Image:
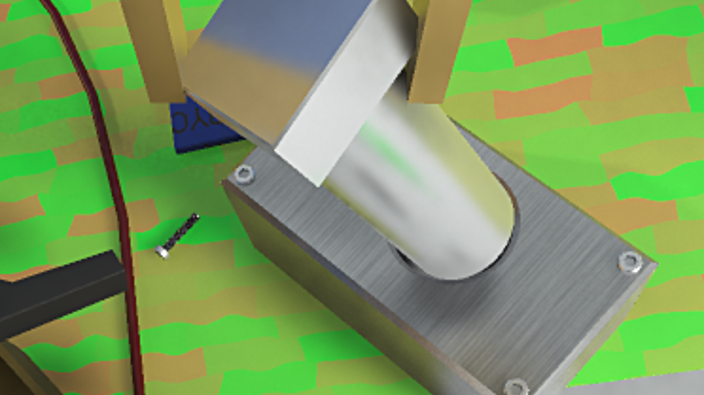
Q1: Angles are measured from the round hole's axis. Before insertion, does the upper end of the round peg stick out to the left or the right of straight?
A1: left
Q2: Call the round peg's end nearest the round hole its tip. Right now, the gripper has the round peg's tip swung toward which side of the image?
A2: Right
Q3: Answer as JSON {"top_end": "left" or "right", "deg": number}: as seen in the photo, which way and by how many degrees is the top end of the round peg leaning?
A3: {"top_end": "left", "deg": 23}
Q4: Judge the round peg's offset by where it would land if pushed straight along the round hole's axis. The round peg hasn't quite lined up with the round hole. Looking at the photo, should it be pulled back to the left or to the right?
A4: It should be pulled back to the left.
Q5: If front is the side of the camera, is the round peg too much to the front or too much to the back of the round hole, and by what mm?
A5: Too much to the front, 11.0 mm.
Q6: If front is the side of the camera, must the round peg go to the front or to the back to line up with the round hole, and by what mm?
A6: To the back, 11.0 mm.
